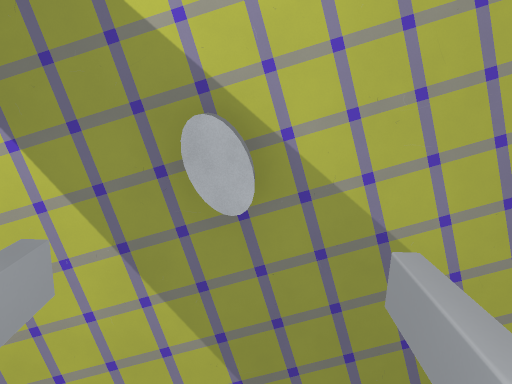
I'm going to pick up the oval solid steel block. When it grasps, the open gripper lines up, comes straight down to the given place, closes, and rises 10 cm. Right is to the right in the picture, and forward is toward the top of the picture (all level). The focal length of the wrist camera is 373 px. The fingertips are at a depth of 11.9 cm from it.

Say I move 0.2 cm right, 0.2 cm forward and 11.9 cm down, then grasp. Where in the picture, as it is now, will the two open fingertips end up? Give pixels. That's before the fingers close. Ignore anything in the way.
(156, 181) and (327, 187)

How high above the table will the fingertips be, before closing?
0.9 cm

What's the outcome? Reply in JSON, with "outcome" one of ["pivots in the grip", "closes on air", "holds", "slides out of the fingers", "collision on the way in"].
{"outcome": "holds"}
